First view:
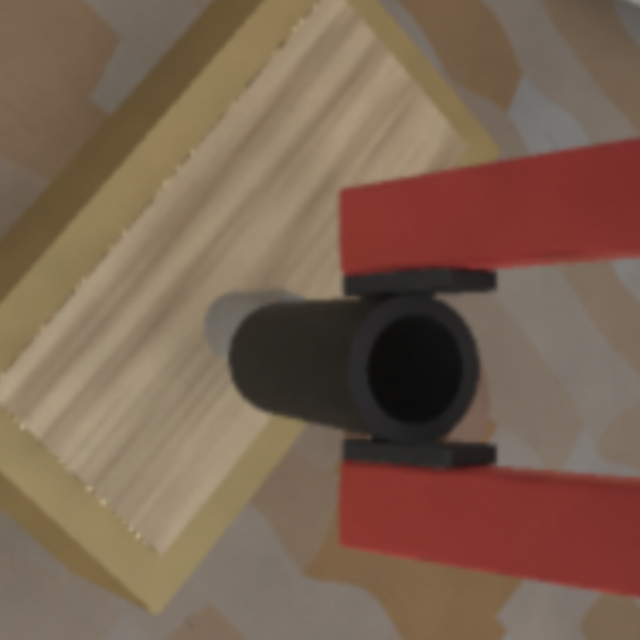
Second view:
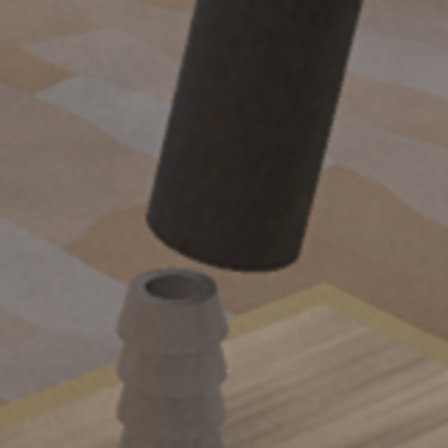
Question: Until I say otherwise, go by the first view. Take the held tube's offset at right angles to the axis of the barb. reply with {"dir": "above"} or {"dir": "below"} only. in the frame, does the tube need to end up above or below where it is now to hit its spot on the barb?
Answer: {"dir": "above"}
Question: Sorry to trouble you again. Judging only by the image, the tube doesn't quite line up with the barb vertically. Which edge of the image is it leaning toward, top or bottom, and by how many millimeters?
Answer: Bottom, 5.3 mm
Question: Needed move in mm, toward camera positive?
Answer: -4.9 mm
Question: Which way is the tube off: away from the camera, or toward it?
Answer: toward
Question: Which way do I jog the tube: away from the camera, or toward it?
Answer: away
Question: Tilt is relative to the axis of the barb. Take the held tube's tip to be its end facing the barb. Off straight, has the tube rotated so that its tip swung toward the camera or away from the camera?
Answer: Away from the camera
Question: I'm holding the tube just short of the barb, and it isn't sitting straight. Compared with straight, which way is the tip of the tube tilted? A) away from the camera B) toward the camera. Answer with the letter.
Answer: A
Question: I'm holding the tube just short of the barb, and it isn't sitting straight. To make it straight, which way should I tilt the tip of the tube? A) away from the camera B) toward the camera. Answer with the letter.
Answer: B
